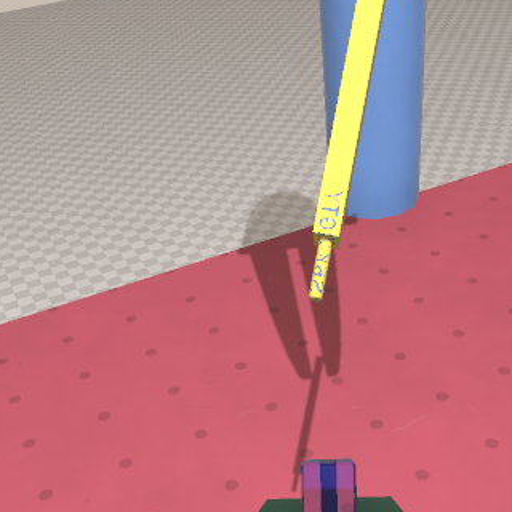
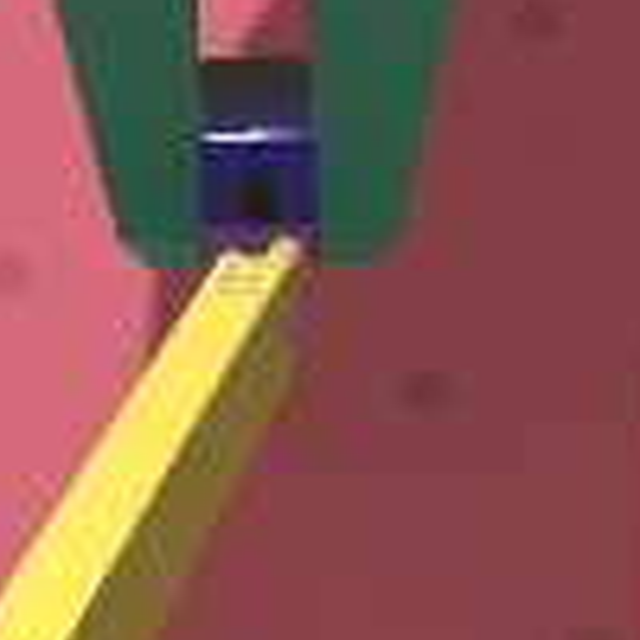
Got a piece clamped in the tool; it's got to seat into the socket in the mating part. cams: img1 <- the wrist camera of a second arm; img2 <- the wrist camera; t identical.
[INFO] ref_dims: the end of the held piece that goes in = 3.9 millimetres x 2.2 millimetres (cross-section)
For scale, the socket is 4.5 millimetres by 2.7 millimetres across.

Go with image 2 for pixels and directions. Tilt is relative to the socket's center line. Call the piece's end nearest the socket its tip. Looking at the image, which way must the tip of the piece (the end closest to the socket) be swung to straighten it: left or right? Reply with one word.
left
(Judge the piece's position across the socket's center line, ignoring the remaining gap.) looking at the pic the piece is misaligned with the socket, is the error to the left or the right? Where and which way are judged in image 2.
to the right
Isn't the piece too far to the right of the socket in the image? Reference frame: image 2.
Yes
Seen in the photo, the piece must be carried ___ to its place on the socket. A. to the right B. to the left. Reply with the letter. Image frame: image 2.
B
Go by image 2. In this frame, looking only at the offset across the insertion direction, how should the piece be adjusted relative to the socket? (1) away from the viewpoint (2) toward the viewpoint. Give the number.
1
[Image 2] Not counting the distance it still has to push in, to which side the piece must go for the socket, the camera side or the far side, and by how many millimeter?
To the far side, 3.6 mm.
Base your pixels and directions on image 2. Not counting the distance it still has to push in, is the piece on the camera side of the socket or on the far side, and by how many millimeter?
On the camera side, 3.6 mm.
